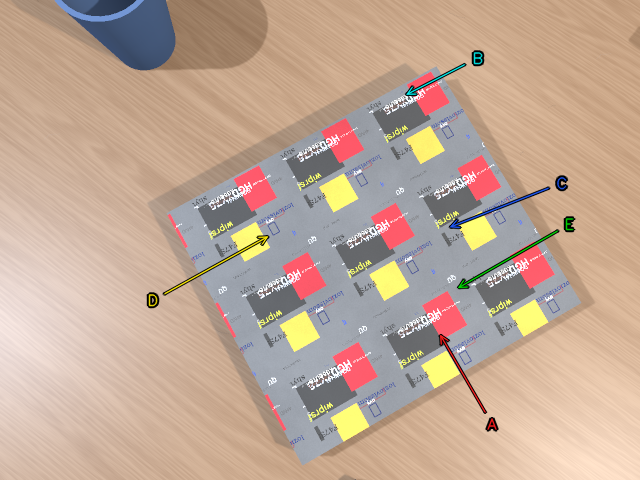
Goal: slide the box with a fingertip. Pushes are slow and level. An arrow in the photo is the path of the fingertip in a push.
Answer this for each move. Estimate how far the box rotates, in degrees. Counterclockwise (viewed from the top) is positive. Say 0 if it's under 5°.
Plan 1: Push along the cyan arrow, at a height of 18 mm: 10
